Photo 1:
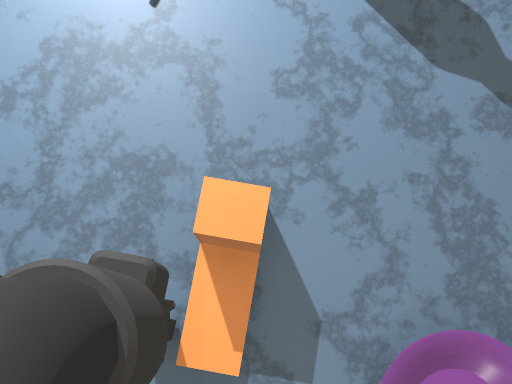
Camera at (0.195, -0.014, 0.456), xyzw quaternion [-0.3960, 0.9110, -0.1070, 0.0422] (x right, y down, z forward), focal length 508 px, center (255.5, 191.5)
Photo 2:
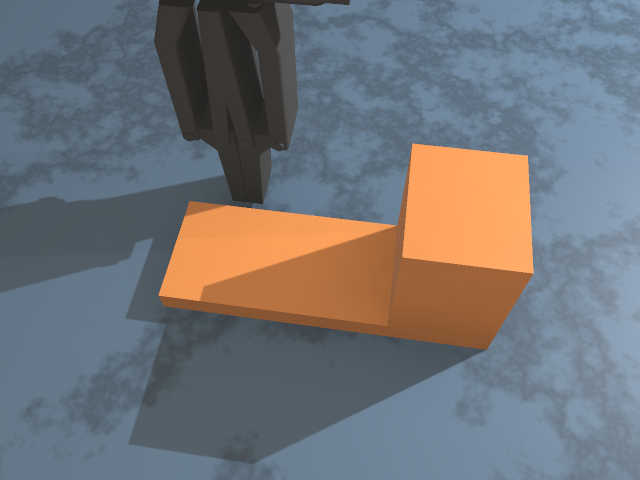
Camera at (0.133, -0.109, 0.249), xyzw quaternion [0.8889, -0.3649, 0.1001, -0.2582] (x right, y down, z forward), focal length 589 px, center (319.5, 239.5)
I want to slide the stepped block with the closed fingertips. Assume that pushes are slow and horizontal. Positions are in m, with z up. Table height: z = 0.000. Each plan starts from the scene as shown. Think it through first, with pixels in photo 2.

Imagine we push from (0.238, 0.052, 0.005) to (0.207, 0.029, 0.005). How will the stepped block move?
Center of mass: (402, 256)
Path: (252, 184) to (236, 246)
Looking along the push, its line passes 0.079 m right of the center of mass.
Pushing on the right turns it counterclockwise.
Answer: It slides, and turns counterclockwise by about 20° (seen from above).

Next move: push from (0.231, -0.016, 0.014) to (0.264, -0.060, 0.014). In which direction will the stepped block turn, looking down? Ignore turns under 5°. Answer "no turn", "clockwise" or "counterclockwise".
Center of mass: (402, 256)
Path: (335, 262) to (455, 277)
The line of the push goes through the center of mass.
That leaves almost no lever to turn it.
Answer: no turn

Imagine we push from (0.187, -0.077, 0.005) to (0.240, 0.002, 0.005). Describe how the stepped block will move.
Center of mass: (402, 256)
Path: (365, 434) to (322, 238)
Looking along the push, its line passes 0.030 m left of the center of mass.
Pushing on the left turns it clockwise.
Answer: It slides, and turns clockwise by about 35° (seen from above).
